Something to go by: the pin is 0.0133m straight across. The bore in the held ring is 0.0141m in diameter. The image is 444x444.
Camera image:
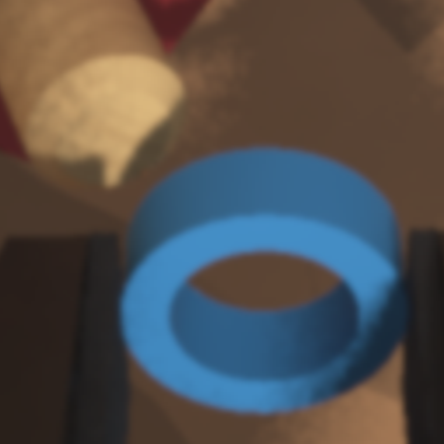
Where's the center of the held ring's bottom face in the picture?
x=263, y=247

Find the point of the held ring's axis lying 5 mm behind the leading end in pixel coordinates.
x=264, y=296

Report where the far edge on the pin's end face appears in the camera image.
x=134, y=177

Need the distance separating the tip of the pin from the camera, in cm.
15.1 cm

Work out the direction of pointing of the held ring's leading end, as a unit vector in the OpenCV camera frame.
[0.00, -0.62, 0.79]

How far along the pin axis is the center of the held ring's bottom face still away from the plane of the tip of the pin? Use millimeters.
11 mm

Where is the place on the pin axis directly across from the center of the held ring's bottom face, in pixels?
x=159, y=232

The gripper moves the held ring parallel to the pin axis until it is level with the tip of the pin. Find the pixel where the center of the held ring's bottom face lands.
x=214, y=156

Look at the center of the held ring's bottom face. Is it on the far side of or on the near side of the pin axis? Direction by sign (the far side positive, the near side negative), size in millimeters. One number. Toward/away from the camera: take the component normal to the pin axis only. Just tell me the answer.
+7

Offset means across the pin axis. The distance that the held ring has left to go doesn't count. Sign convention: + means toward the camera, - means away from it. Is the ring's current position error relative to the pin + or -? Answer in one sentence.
The error is -.

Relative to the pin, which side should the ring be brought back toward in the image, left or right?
Left

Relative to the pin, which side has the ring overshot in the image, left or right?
Right
